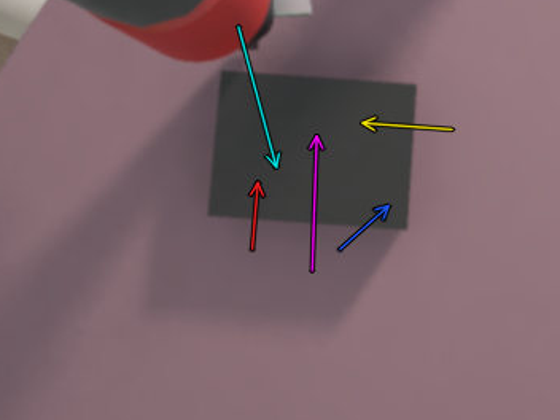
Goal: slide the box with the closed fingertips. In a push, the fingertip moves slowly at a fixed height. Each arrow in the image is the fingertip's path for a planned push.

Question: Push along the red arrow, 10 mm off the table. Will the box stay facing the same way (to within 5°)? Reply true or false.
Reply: false
